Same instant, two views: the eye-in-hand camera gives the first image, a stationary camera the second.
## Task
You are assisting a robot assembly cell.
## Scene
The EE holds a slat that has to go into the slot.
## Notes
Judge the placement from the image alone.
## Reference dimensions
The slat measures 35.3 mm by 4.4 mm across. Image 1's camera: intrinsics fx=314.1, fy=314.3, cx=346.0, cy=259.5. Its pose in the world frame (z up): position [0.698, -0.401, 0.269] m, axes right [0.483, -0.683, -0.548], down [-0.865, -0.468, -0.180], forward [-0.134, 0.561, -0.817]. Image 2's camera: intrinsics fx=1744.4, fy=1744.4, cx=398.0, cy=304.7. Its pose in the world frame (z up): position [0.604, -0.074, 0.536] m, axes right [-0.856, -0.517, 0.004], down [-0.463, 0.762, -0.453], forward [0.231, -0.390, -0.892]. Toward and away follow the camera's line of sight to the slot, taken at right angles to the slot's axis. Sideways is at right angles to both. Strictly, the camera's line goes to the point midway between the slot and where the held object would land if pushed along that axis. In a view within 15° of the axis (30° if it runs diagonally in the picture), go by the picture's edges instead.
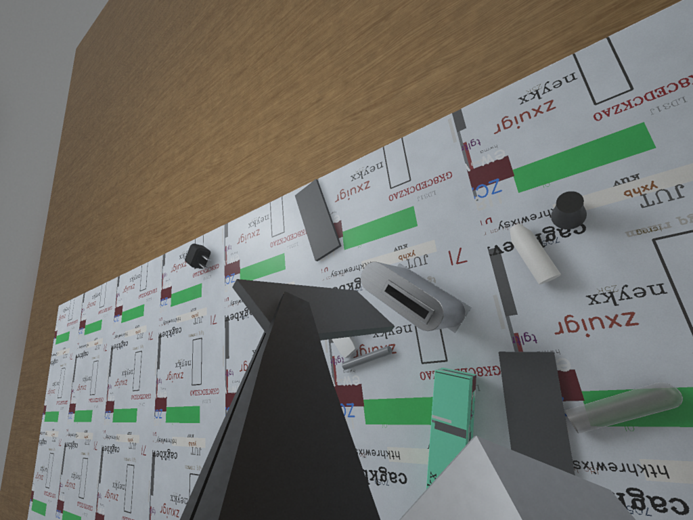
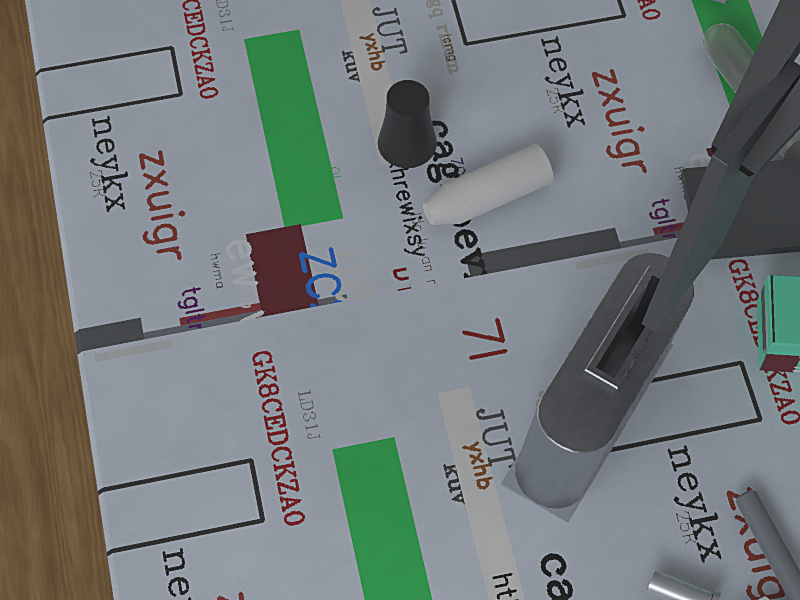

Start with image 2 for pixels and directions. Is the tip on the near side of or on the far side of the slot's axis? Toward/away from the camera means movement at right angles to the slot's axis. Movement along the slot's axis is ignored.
Near side
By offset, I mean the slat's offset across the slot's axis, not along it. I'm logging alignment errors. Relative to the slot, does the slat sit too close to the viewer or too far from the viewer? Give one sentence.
It sits too close to the viewer.
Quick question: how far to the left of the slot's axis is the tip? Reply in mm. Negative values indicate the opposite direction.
-7.6
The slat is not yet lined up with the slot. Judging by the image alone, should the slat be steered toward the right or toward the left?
Toward the left
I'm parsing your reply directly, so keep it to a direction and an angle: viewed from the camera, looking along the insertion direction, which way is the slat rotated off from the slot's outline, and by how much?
clockwise 6°
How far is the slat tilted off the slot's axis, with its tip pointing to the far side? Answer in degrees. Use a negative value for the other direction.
-1
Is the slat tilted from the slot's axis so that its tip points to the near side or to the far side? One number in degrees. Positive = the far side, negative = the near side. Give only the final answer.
-1
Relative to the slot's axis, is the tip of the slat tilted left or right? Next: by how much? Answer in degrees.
1° right
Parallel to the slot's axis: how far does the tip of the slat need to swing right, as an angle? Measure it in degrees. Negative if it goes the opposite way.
-1
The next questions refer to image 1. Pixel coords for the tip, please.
(373, 310)
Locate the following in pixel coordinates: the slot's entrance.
(405, 300)
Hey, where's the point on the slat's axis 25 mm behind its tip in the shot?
(351, 310)
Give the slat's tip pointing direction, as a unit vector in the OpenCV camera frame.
[0.57, 0.13, 0.81]
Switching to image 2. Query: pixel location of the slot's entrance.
(633, 325)
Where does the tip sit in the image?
(681, 284)
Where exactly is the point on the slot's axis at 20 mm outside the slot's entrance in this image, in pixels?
(646, 298)
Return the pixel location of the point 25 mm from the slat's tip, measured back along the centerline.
(699, 244)
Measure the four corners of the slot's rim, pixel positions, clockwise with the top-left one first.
(652, 274), (670, 284), (614, 378), (595, 367)
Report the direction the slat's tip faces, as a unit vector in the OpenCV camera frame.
[-0.05, 0.43, 0.90]
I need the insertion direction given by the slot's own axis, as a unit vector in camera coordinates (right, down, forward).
[-0.06, 0.42, 0.91]
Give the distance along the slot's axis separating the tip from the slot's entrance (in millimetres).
38.7
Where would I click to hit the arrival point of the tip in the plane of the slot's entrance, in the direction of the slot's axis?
(654, 338)
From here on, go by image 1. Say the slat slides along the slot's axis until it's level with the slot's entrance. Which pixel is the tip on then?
(400, 309)
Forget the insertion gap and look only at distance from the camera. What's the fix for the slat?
Move it toward the camera.
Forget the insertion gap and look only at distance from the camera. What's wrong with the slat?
Too far from the camera.
